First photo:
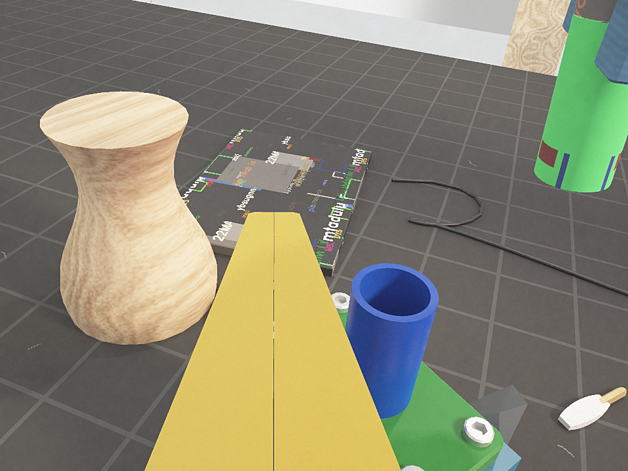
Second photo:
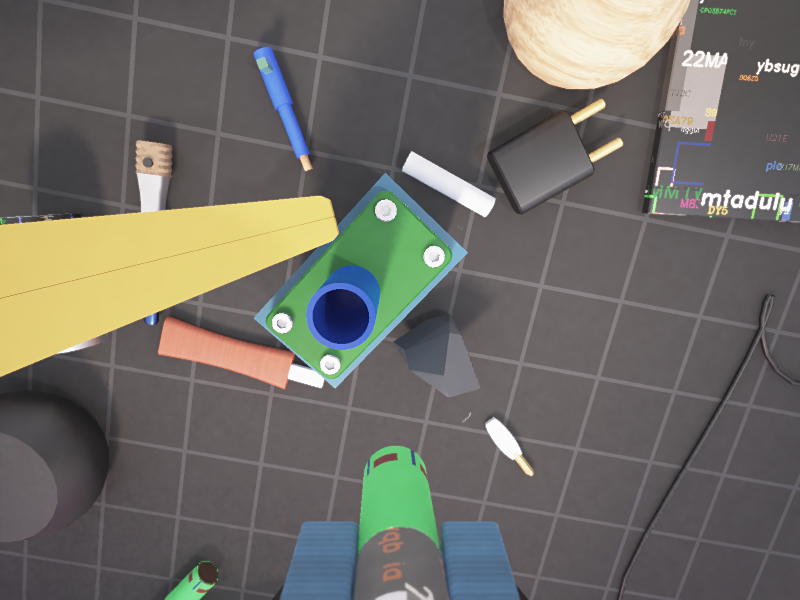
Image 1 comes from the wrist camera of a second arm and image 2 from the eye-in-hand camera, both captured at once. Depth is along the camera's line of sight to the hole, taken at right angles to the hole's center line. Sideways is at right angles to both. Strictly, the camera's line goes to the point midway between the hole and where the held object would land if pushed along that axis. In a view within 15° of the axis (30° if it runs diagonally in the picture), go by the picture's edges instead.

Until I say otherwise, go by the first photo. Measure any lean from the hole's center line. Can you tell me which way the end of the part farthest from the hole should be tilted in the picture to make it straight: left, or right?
Right

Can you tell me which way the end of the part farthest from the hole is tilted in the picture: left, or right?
Left

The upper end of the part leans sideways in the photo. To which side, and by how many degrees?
Left, 5°

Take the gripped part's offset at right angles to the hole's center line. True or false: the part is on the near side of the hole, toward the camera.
False

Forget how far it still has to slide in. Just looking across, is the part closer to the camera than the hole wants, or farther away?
farther away

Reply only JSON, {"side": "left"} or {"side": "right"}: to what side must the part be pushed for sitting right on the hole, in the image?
{"side": "left"}

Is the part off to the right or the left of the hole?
It's off to the right.

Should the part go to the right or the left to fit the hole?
It should go to the left.
